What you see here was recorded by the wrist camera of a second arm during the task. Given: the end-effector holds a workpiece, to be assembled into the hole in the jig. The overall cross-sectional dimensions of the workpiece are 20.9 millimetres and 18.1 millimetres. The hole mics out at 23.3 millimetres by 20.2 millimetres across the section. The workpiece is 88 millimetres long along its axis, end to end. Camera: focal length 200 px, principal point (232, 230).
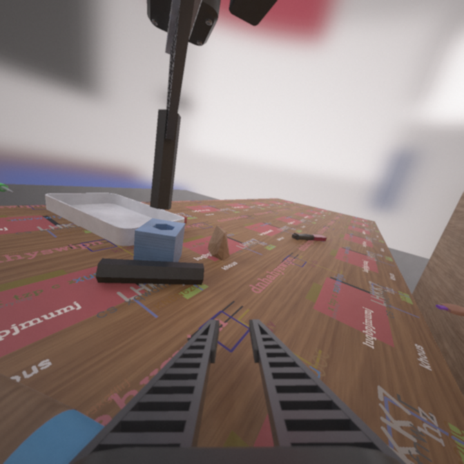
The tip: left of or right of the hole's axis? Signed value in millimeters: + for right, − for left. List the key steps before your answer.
Tip at (160, 207), hole at (164, 226)
Gap along the axis ≈ 20.4 mm
Pushed straight in, it lands at (159, 226)
Its miss has a component of 4.8 px left
Scale that way ≈ 1.01 px/mm
Offset = 4.8 / 1.01 = 4.8 mm
Answer: -4.8

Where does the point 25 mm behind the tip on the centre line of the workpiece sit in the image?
(163, 182)

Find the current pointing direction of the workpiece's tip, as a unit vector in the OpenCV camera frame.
[-0.18, 0.96, 0.22]
